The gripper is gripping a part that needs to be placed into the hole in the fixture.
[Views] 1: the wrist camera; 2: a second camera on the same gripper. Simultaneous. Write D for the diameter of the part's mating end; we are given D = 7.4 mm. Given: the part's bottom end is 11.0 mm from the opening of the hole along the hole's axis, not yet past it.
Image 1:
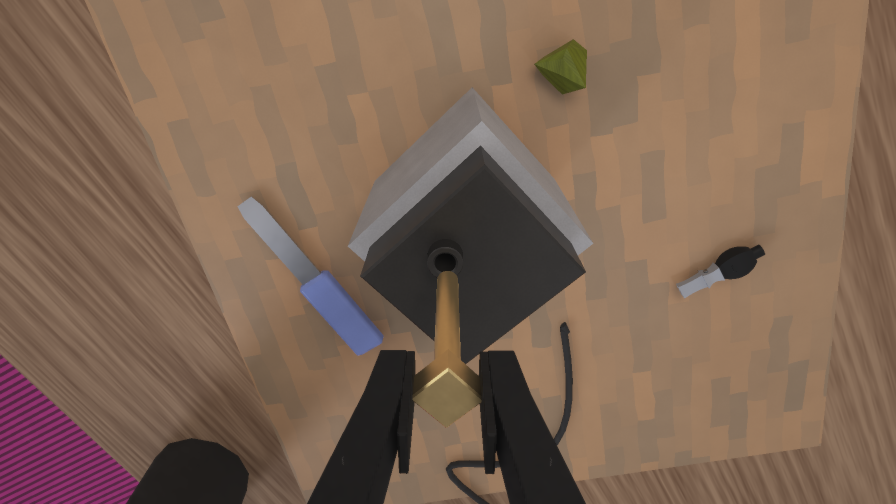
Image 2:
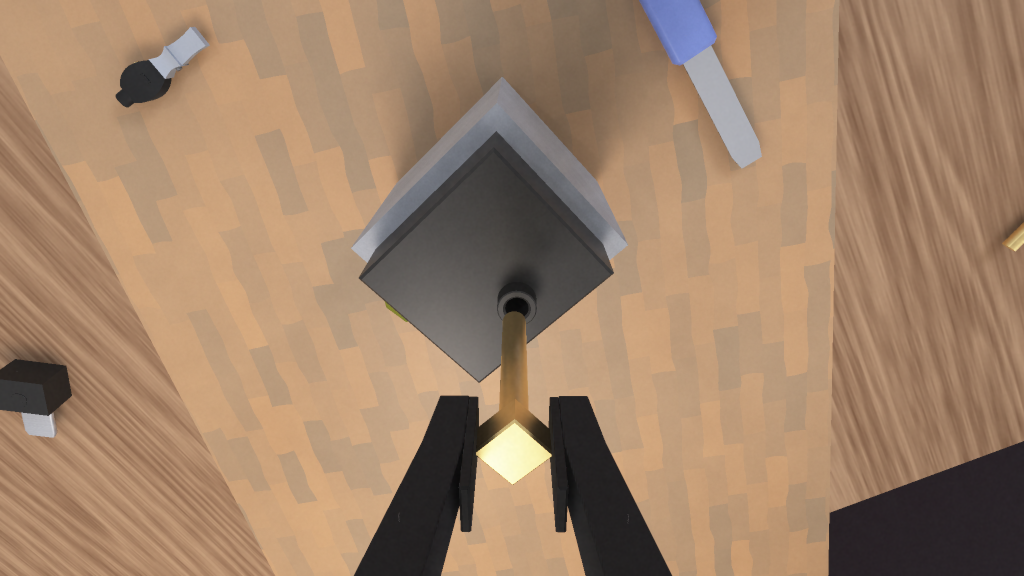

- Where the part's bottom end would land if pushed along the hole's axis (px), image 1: [447, 266]
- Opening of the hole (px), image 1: [445, 263]
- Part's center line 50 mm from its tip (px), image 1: [447, 366]
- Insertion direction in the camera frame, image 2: [0.01, -0.42, 0.91]
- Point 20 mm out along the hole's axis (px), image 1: [444, 289]
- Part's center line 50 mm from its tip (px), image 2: [513, 417]
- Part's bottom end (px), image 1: [447, 280]
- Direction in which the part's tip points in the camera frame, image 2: [0.01, -0.42, 0.91]

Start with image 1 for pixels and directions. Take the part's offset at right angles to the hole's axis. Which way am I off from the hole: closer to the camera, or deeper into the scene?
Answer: Deeper into the scene.

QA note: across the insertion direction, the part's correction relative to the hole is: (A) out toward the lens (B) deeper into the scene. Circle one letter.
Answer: A
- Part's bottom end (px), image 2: [514, 321]
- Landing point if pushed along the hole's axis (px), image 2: [514, 306]
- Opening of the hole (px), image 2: [516, 309]
